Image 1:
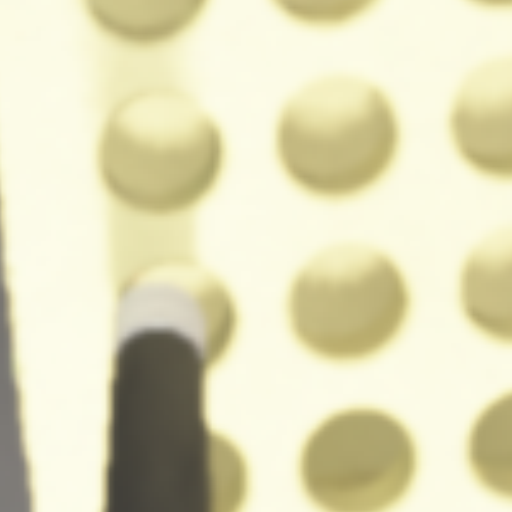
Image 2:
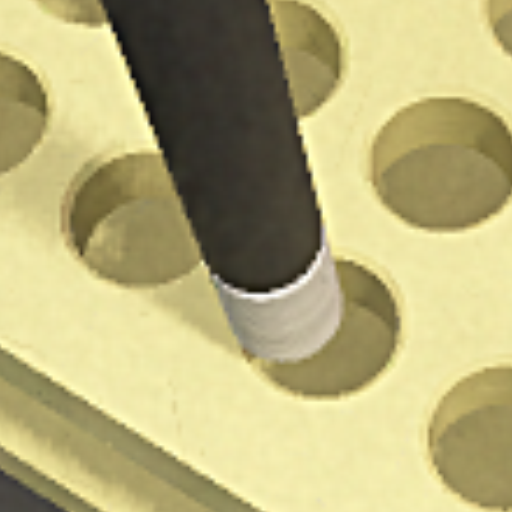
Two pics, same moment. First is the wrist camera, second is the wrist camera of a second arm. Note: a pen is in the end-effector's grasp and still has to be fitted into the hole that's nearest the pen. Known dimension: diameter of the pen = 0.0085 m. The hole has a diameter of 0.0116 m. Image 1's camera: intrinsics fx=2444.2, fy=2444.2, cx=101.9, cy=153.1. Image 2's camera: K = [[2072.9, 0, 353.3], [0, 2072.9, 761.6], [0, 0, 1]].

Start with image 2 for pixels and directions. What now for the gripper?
Swing the pen's tail end 4° to the right and 4° away from the viewer, pivoting on its leading end. Move the pen 2.5 mm to the right. Then push it straight in.
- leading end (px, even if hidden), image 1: [158, 320]
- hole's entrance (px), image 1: [177, 323]
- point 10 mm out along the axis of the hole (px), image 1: [189, 361]
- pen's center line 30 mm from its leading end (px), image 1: [157, 445]
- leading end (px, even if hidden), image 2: [286, 312]
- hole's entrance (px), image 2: [322, 322]
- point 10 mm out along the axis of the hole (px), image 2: [315, 255]
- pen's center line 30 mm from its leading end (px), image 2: [221, 112]
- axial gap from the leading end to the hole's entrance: 3.0 mm
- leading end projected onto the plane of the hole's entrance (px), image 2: [289, 331]
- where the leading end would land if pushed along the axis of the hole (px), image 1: [154, 310]
